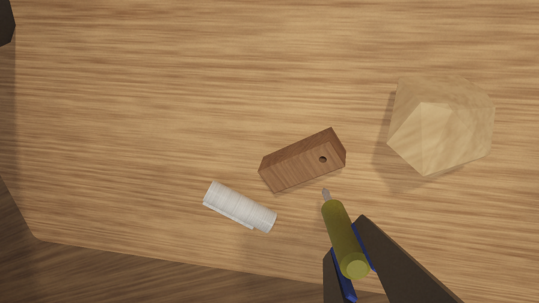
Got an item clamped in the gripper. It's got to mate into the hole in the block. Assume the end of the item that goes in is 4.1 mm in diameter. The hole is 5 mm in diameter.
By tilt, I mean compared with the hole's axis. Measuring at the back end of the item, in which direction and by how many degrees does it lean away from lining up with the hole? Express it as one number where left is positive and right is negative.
-11°
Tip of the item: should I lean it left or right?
Right.
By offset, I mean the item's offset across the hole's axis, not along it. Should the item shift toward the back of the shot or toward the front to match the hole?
Toward the front
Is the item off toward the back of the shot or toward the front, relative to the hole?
Toward the back
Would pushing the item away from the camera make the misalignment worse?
Yes
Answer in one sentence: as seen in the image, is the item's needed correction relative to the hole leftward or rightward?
Its needed correction is leftward.
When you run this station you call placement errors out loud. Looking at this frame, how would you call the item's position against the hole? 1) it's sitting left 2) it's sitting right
2
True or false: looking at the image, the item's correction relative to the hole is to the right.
False
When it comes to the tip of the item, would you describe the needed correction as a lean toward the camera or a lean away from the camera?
Toward
